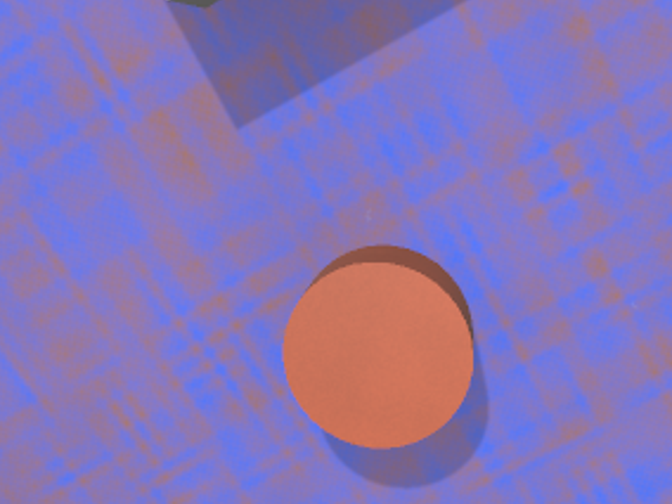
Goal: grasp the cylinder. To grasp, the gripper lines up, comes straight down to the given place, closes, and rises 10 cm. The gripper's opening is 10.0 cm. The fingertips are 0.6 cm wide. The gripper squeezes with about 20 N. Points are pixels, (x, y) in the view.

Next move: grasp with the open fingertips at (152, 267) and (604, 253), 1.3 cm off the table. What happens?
A finger catches its edge, and pushes it aside.
